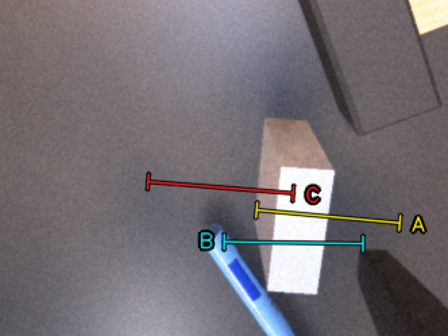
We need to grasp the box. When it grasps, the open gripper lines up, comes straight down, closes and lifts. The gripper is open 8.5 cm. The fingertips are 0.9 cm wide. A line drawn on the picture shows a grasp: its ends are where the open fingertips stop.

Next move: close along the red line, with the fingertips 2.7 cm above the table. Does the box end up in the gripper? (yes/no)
no
